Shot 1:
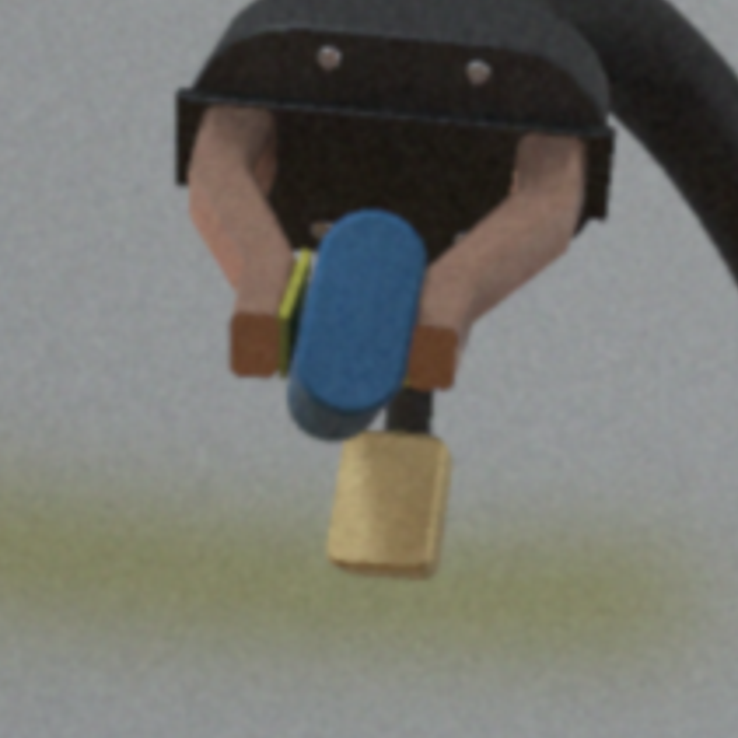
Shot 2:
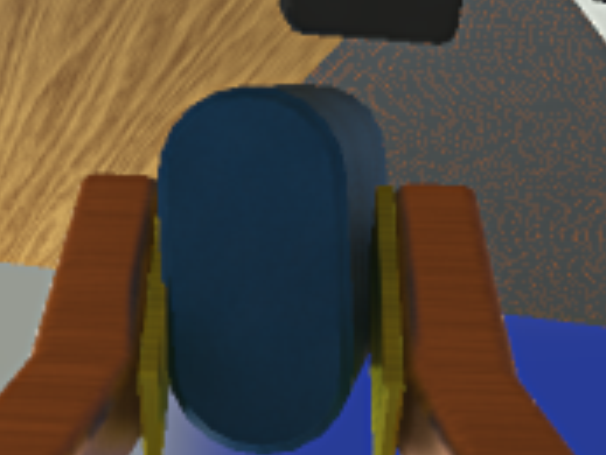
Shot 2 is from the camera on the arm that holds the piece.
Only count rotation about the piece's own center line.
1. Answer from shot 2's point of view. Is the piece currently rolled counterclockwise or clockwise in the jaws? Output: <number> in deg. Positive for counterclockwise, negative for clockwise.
5
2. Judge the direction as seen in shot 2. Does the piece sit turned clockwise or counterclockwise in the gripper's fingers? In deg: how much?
5 deg counterclockwise
